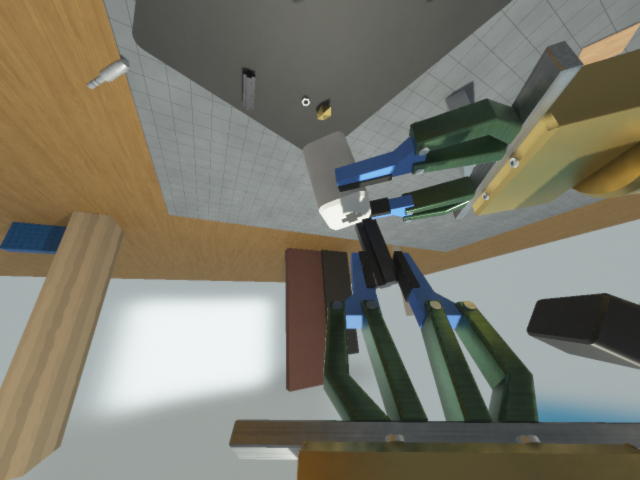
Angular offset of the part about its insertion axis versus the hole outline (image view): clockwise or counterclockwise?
clockwise
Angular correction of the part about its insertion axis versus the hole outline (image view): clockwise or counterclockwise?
counterclockwise
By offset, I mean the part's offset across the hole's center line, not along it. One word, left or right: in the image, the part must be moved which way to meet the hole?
left
